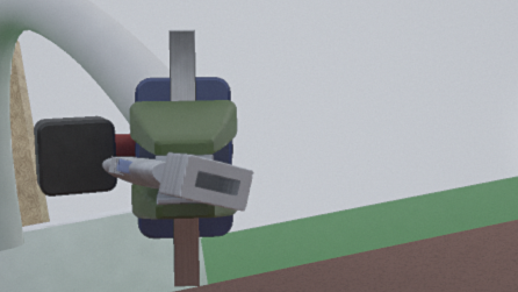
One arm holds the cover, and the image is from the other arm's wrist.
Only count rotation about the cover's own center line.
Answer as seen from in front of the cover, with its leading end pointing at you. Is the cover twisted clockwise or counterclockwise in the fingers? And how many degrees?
clockwise, 16°
